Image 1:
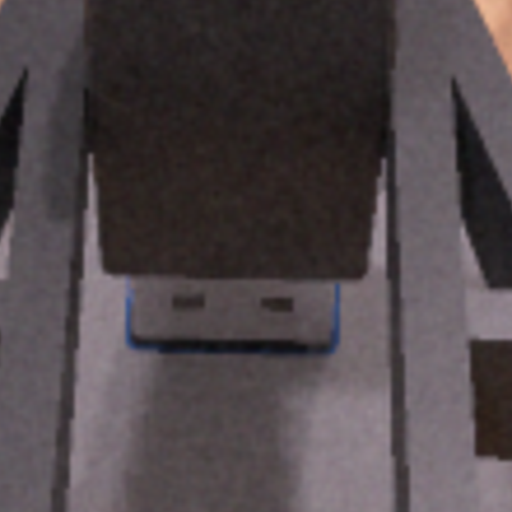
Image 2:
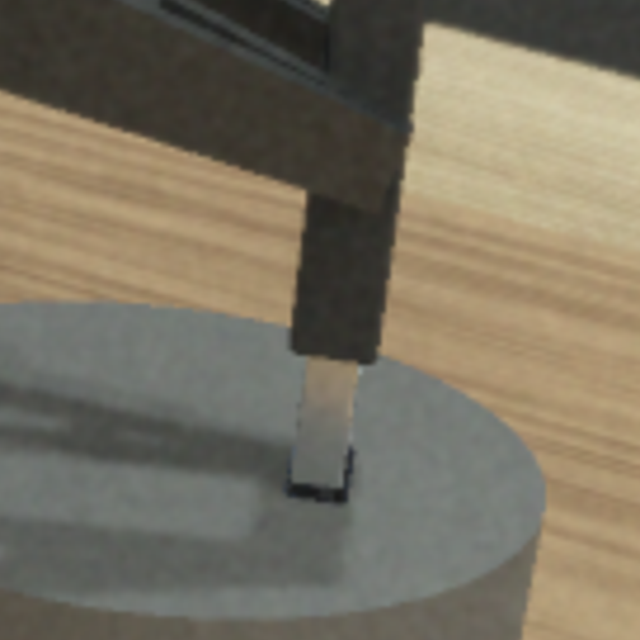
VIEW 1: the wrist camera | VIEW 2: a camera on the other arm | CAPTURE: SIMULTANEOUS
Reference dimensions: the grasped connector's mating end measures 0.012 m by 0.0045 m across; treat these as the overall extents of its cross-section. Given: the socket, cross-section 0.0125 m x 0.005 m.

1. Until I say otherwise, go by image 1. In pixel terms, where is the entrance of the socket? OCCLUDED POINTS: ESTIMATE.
[232, 312]
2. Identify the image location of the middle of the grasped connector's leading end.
[232, 306]
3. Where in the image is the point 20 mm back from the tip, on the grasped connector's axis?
[236, 161]
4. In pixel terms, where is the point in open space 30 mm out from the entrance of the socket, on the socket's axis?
[236, 83]
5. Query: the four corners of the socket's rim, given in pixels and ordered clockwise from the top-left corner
[132, 272], [333, 277], [333, 352], [129, 347]
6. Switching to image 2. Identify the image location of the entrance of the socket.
[320, 471]
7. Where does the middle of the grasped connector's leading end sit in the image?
[320, 460]
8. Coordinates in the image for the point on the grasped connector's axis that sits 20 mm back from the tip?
[349, 239]
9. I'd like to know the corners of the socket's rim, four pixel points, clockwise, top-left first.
[297, 440], [351, 448], [343, 503], [286, 495]
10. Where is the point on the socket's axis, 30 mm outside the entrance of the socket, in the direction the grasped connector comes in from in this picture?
[364, 133]
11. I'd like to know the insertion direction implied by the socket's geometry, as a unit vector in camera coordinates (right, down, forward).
[-0.13, 0.87, 0.48]
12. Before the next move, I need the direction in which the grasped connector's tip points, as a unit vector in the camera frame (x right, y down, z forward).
[-0.13, 0.86, 0.49]
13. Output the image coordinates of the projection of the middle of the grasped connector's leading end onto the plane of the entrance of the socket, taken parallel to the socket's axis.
[318, 471]
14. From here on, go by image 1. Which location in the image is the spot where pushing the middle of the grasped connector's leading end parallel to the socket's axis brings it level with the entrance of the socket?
[232, 313]
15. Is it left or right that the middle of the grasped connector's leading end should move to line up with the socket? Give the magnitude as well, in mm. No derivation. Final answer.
0.0 mm
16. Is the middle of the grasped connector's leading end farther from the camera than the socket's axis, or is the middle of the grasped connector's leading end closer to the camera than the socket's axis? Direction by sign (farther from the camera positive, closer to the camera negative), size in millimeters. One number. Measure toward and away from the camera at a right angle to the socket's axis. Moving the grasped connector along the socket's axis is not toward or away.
-0.1
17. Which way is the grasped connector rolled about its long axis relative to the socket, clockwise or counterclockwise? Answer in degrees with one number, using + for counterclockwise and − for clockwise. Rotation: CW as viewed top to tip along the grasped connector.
0
